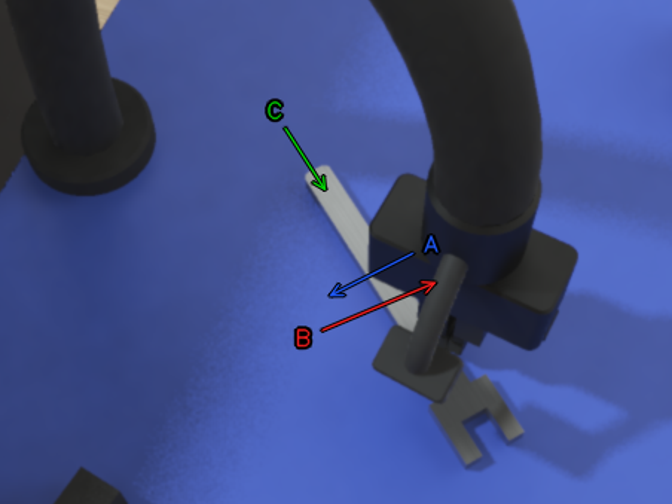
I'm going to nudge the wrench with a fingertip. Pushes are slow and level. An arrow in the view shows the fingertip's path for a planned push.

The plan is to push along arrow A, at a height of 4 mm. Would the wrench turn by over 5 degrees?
Yes
